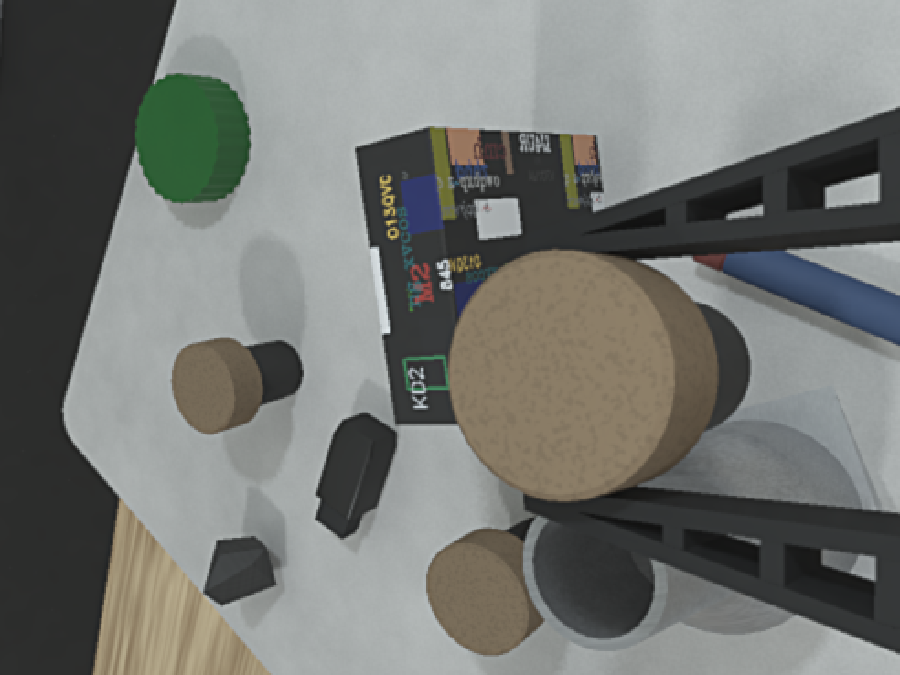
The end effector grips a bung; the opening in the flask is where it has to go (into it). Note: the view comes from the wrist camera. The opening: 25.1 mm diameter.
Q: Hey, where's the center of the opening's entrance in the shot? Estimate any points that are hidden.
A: (590, 572)
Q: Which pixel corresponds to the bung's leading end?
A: (679, 367)
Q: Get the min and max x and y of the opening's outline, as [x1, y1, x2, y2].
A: [532, 506, 654, 639]
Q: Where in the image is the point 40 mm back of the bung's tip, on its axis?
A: (558, 375)
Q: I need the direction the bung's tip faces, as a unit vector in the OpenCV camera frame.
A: [0.71, -0.02, 0.70]
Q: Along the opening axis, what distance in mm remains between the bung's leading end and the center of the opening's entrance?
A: 7.5 mm
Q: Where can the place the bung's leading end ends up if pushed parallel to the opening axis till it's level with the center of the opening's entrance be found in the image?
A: (697, 367)
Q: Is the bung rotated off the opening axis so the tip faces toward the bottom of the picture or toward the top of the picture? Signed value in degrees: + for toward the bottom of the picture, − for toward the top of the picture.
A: -1
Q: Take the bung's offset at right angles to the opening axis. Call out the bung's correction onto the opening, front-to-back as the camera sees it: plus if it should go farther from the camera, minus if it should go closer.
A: +30.2 mm
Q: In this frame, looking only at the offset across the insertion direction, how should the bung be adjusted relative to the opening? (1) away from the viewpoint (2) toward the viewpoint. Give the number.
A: 1
